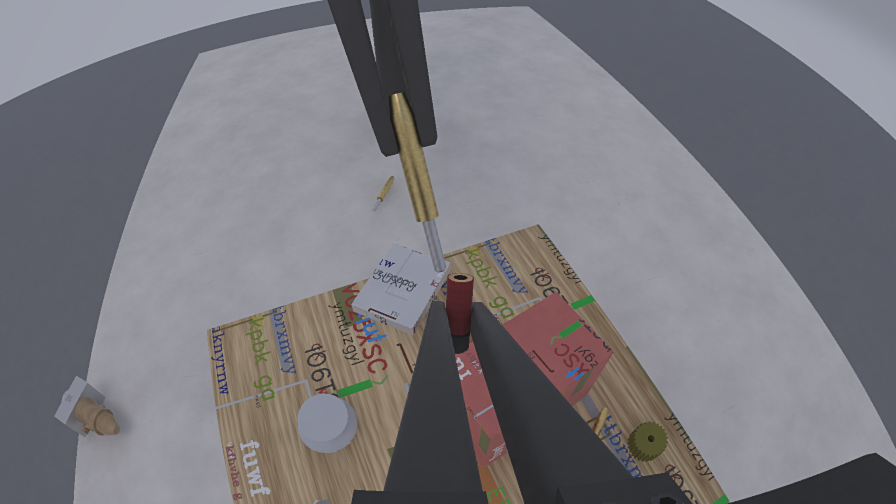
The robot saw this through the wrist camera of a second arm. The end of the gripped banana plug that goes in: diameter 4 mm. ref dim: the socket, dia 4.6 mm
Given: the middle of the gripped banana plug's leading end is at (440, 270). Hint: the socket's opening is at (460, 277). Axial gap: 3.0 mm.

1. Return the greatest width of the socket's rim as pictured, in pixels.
14
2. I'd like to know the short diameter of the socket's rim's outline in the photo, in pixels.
5
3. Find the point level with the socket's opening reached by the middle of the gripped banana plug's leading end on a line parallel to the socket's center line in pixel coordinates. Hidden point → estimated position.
(440, 279)
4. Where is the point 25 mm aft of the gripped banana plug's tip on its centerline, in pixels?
(422, 196)
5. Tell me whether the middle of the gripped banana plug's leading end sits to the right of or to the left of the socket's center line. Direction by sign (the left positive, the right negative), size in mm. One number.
6.5
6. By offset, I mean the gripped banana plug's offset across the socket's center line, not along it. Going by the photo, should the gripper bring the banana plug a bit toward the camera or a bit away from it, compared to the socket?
A bit away from the camera, 2.5 mm.
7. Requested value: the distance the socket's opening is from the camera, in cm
14.9 cm
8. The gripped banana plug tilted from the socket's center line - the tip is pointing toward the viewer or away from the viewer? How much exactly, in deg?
2° away
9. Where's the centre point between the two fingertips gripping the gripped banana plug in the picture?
(410, 149)
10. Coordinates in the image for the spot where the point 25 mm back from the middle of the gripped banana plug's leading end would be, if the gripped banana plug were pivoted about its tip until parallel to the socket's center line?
(444, 193)
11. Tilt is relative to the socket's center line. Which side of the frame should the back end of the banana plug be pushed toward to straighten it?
Right
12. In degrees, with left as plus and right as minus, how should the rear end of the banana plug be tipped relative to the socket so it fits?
-16°
